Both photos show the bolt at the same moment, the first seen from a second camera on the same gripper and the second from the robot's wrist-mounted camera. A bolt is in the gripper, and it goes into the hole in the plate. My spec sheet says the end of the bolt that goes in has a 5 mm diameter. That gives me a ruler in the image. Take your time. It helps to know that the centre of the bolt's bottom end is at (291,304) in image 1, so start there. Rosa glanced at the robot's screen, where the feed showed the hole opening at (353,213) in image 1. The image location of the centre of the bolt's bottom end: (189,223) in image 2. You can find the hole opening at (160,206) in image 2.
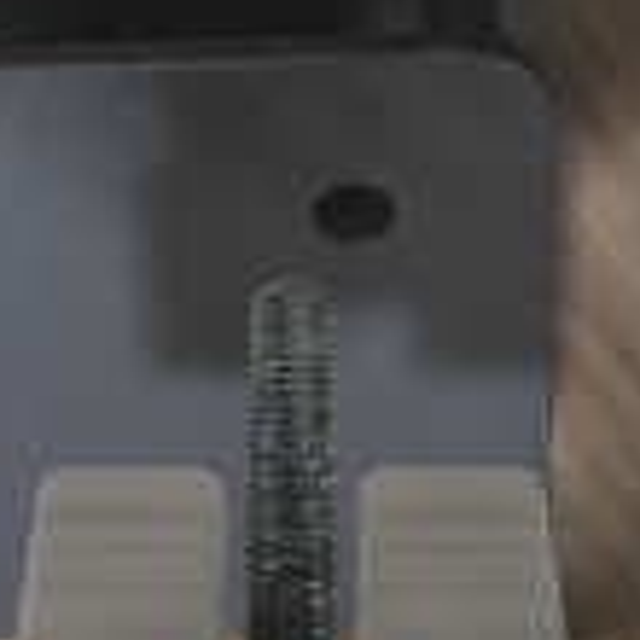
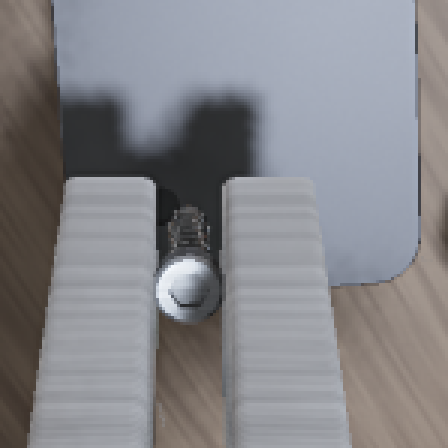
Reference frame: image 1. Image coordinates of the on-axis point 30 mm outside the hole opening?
(363,612)
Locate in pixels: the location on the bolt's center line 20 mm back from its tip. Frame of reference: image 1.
(291,591)
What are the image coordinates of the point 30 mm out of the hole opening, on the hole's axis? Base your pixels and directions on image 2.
(154,284)
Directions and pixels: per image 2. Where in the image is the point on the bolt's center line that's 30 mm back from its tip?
(189,289)
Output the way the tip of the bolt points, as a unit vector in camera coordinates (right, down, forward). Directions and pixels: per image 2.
[0.00, -0.06, 1.00]
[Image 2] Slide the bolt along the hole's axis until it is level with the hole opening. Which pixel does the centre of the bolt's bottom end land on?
(189,206)
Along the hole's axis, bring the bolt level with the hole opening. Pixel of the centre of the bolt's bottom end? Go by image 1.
(291,213)
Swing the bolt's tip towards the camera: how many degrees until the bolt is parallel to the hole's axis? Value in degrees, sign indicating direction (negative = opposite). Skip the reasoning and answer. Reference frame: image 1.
-4.3
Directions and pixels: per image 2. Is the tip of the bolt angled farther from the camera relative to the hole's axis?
yes
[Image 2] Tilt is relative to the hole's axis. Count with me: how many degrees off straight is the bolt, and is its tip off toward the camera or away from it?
4.3 degrees, away from the camera.
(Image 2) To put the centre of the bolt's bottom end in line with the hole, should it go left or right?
left
